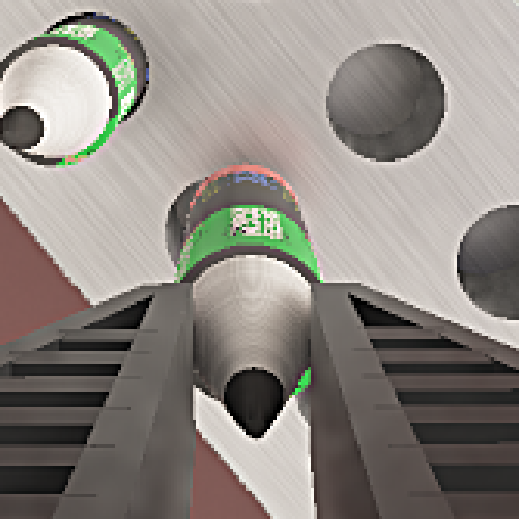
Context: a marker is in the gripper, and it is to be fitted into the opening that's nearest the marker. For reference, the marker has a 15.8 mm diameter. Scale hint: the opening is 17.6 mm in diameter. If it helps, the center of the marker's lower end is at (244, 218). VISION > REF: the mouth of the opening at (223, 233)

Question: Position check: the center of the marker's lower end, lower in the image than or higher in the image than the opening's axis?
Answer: Higher
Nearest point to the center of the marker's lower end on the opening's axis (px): (222, 247)
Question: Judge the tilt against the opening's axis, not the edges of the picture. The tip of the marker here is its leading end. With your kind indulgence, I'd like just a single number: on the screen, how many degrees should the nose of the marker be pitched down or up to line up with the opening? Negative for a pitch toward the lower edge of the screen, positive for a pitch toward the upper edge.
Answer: +2°
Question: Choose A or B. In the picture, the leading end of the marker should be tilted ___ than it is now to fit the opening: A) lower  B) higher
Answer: B
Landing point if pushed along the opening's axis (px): (244, 205)
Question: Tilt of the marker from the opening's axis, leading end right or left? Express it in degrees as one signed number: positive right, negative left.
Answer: -1
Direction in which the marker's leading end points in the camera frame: [0.01, -0.11, 0.99]
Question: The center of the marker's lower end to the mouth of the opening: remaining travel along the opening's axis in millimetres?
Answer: Can't tell exactly when looking along the axis: probably 3 to 26 mm. A side view would help.
